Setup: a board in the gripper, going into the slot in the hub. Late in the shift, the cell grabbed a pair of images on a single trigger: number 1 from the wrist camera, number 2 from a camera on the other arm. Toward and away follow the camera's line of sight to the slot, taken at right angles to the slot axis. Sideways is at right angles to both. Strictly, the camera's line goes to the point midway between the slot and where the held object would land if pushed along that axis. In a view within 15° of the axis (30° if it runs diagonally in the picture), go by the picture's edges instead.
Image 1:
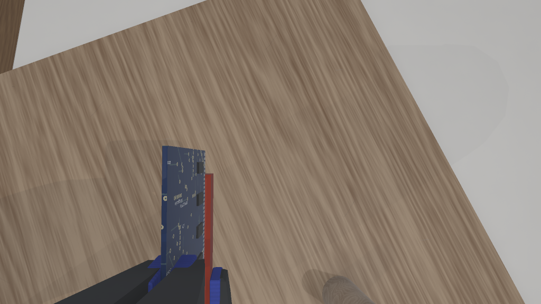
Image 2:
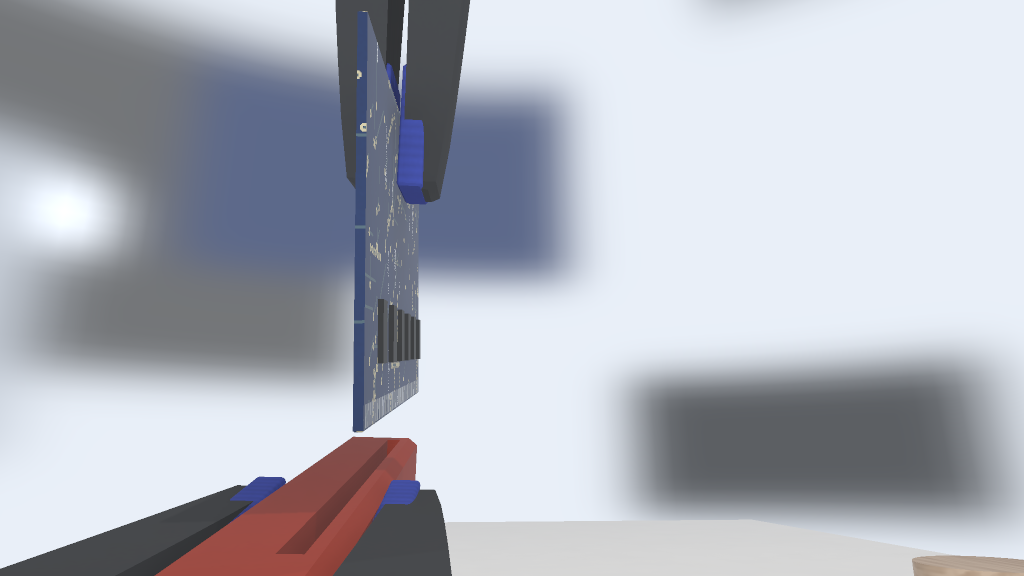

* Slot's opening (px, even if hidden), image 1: [198, 277]
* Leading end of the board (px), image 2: [396, 406]
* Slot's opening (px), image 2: [362, 474]
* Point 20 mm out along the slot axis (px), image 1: [192, 293]
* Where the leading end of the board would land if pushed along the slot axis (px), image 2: [393, 457]
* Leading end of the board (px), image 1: [202, 245]
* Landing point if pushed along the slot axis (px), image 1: [205, 239]
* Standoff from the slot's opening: 11.3 mm
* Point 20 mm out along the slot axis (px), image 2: [368, 368]

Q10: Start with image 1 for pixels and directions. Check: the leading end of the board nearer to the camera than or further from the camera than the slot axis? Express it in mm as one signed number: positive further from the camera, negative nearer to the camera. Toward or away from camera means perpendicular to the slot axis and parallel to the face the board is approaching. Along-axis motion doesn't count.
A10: -19.5
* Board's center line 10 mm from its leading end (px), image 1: [198, 251]
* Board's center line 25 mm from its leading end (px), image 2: [396, 294]

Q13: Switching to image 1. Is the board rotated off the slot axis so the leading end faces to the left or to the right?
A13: Right
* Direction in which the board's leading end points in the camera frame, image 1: [-0.02, 0.02, 1.00]

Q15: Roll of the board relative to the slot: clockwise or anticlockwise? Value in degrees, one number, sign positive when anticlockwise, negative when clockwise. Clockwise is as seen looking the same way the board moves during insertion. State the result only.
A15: 0

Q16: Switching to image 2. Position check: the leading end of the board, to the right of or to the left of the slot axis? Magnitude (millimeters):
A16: Right, 6.1 mm

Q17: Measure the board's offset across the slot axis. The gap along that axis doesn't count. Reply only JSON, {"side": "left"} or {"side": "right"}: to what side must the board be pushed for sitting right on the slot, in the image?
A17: {"side": "left"}
